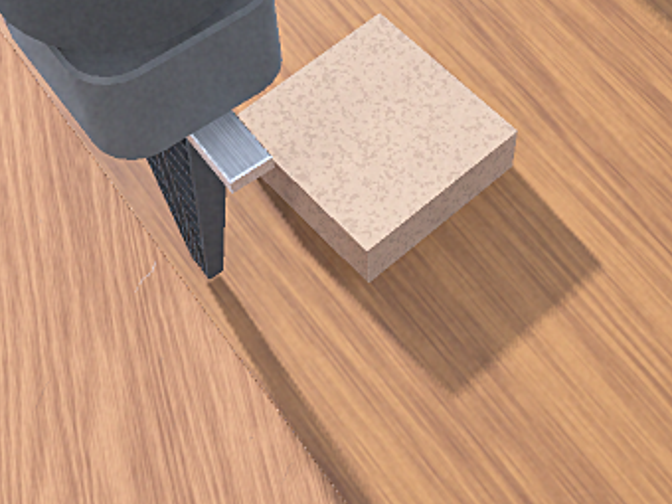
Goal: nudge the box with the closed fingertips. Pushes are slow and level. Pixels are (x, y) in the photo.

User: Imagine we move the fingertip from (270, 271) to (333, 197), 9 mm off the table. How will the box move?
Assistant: It slides along with almost no turn.
